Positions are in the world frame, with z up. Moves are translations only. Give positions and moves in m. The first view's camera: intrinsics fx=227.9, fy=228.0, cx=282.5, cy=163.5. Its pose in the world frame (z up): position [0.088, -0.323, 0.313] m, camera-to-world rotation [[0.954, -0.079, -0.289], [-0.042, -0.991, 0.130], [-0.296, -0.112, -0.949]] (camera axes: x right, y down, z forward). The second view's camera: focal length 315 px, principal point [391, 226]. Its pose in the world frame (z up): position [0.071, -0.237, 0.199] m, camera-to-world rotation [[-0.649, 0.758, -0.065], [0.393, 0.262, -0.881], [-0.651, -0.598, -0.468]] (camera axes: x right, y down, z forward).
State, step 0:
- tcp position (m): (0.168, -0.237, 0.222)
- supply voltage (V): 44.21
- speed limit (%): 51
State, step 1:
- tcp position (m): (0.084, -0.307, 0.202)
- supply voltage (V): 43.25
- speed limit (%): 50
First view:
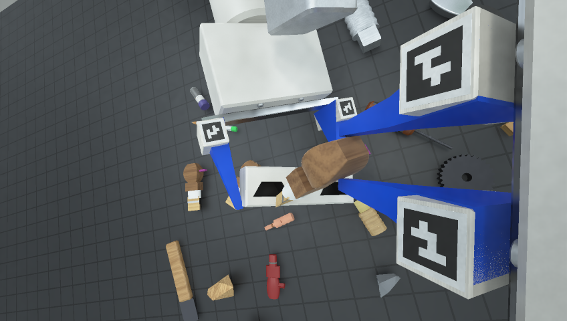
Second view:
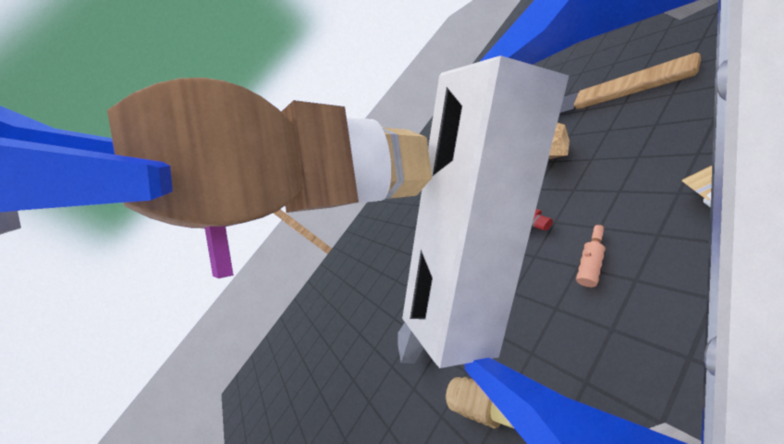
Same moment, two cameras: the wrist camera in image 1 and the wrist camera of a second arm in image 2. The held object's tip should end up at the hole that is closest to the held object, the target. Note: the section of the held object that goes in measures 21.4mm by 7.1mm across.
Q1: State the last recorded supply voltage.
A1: 43.25 V
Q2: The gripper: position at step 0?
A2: (0.168, -0.237, 0.222)
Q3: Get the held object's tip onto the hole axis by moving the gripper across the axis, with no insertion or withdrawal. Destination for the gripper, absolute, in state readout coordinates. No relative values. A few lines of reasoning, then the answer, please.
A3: Now at (0.084, -0.307, 0.202)
Move by (-0.007, 0.007, 0.005)
x: 0.084 - 0.007 = 0.077
y: -0.307 + 0.007 = -0.300
z: 0.202 + 0.005 = 0.207
Answer: (0.077, -0.300, 0.207)
